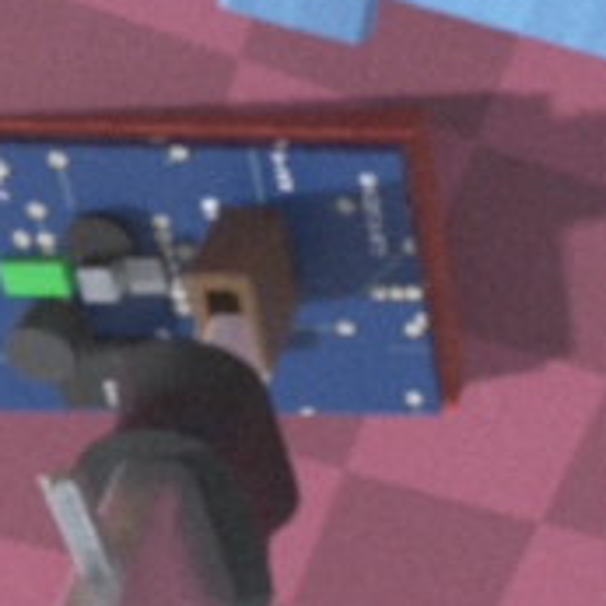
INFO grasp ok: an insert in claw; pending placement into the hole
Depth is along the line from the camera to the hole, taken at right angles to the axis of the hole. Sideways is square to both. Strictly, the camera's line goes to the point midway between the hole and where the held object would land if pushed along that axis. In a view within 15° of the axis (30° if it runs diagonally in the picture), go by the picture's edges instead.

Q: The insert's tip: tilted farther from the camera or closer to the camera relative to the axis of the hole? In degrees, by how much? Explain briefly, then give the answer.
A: Tip at (241, 353)
20 mm back along its center line: (184, 515)
If it were straight, that would be at (174, 509)
The difference has a component of 2.5 px farther from the camera
At about 9.45 px/mm, that's 2.5 / 9.45 = 0.3 mm
Its tail end leans asin(0.3 / 20) = 1° that way, so its tip points closer to the camera
Final answer: closer, 1°
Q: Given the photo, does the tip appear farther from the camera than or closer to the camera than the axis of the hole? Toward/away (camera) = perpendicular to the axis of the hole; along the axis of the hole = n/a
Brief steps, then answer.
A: Tip at (241, 353), hole at (228, 327)
Gap along the axis ≈ 21.2 mm
Pushed straight in, it lands at (299, 219)
Its miss has a component of 126.6 px closer to the camera
Scale that way ≈ 8.24 px/mm
Offset = 126.6 / 8.24 = 15.4 mm
Final answer: closer
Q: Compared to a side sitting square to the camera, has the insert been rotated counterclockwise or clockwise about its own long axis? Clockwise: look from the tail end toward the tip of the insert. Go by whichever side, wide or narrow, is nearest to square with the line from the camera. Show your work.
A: Across its tip, its midline runs from (225, 353) to (257, 352)
Square to the camera, that would run from (225, 348) to (257, 358)
So it's rolled about 28° counterclockwise
Final answer: counterclockwise
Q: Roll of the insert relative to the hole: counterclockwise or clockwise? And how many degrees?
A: counterclockwise, 3°
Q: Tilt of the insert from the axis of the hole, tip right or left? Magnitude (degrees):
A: left, 2°
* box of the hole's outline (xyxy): [201, 288, 255, 364]
